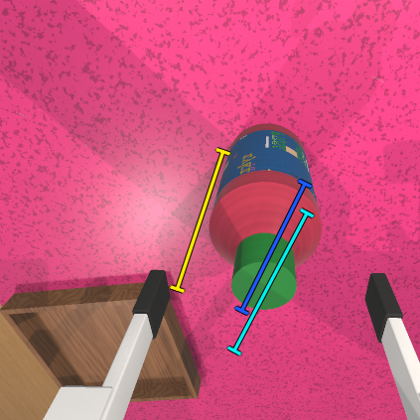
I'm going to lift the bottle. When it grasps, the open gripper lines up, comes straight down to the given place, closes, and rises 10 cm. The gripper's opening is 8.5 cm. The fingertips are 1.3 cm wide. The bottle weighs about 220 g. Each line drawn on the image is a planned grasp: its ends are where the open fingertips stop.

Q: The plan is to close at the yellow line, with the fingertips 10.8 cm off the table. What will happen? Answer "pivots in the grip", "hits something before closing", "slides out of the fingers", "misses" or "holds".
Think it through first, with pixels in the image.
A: Open fingertips: (177, 289) and (223, 151)
Way in: clear.
Between the pads: nothing. They close 1.0 cm to the side of it.
Answer: misses
